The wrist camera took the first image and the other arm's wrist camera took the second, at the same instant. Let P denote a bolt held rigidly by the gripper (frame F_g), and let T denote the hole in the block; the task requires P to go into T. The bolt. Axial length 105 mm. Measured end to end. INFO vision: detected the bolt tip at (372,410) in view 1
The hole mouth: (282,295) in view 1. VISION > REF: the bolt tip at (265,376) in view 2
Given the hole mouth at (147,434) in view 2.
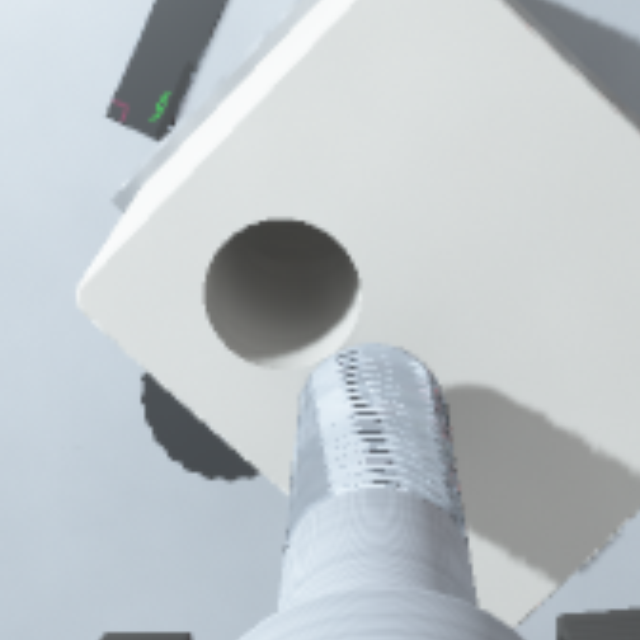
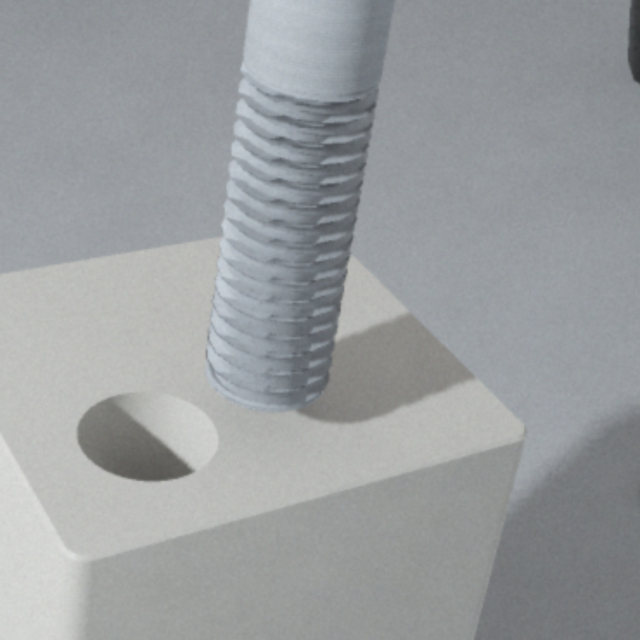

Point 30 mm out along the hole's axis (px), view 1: (272,358)
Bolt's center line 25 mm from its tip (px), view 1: (374,476)
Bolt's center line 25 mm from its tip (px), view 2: (286,239)
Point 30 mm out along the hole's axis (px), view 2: (166,269)
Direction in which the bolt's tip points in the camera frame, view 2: [-0.14, 0.87, 0.47]
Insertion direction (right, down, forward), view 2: [-0.14, 0.87, 0.46]
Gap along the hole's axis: 7.8 mm
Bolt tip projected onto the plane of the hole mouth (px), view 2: (259,416)
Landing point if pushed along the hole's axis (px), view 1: (371,392)
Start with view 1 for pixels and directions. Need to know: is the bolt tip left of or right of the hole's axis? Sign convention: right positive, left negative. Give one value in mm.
12.8
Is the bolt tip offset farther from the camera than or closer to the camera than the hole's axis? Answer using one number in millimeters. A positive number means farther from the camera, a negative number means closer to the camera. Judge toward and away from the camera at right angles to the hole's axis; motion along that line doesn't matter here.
13.5
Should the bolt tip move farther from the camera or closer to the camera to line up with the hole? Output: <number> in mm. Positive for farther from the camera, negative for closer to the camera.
-13.5
